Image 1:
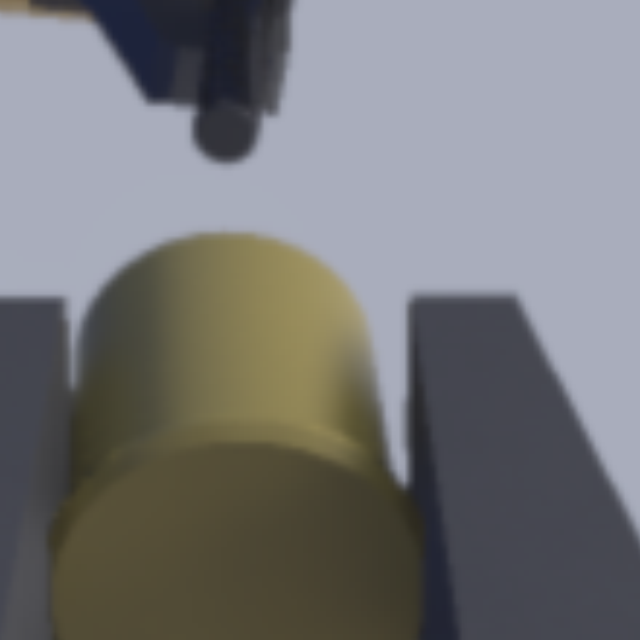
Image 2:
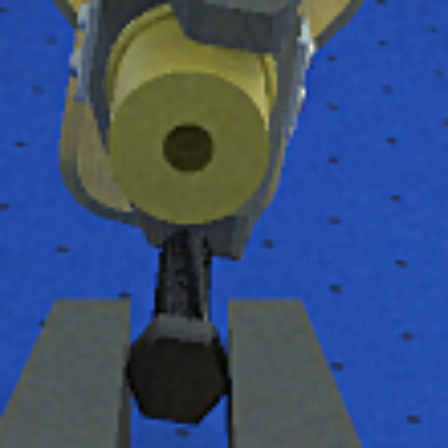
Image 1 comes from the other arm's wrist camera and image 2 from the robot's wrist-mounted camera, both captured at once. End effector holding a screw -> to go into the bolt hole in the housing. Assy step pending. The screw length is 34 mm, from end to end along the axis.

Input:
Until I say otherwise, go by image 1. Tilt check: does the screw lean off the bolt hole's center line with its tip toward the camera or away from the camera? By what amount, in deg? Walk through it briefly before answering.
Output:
Tip at (225, 135)
20 mm back along its center line: (239, 29)
If it were straight, that would be at (216, 24)
The difference has a component of 6.5 px away from the camera
At about 11.75 px/mm, that's 6.5 / 11.75 = 0.6 mm
Its back end leans asin(0.6 / 20) = 2° that way, so its tip points toward the camera
Answer: Toward, 2°
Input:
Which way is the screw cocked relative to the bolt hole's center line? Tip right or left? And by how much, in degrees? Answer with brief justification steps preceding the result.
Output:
Tip at (225, 135)
20 mm back along its center line: (239, 29)
If it were straight, that would be at (216, 24)
The difference has a component of 22.9 px right
At about 12.75 px/mm, that's 22.9 / 12.75 = 1.8 mm
Its back end leans asin(1.8 / 20) = 5° that way, so its tip points left
Answer: Left, 5°
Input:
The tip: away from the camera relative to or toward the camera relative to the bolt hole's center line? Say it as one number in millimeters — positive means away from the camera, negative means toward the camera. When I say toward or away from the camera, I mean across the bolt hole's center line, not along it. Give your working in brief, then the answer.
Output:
Image 1: tip at (225, 135), bolt hole at (223, 364)
Image 2: tip at (185, 250), bolt hole at (188, 148)
Let g be the gap along the axis, d the offset away from image 1's camera, and s the offset to the right in image 1
s ≈ 1.2 mm
In image 1 it looks 16.4 mm out along the axis: 0.51 g - 0.86 d + 0.01 s = 16.4
In image 2 it looks 0.0 mm across the axis (right is positive): -0.98 d + 0.19 s = 0.0
Solving: g = 32.5 mm, d = 0.2 mm
Answer: 0.2
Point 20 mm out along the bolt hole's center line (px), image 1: (213, 213)
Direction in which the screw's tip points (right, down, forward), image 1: [-0.07, 0.47, -0.88]
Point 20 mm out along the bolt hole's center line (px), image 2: (186, 214)
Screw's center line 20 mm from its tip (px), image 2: (181, 320)
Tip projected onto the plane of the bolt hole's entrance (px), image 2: (189, 138)
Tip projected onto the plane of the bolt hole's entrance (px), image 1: (242, 365)
